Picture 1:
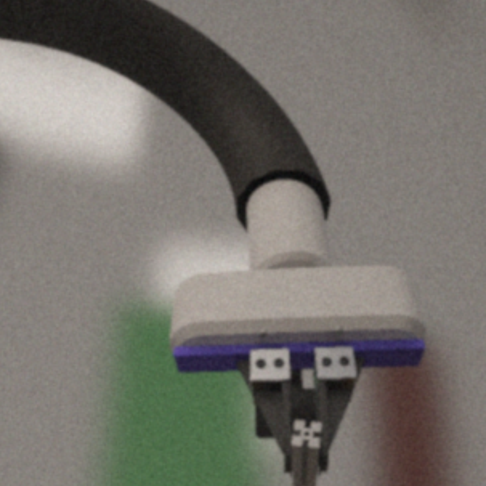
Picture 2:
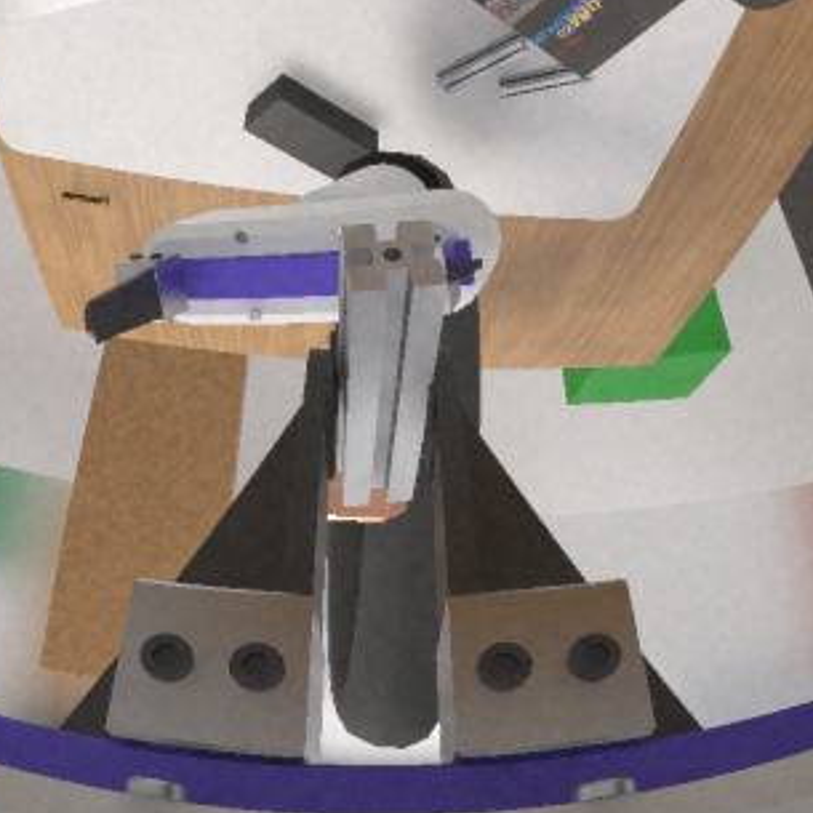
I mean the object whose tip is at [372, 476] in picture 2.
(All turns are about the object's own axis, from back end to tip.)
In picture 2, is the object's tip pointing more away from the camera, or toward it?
away
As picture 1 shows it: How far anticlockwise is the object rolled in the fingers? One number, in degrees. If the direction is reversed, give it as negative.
-9
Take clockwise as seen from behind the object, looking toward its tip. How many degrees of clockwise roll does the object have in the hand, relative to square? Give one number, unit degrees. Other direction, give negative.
-9
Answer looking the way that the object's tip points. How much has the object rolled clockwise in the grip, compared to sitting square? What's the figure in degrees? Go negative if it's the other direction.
-9
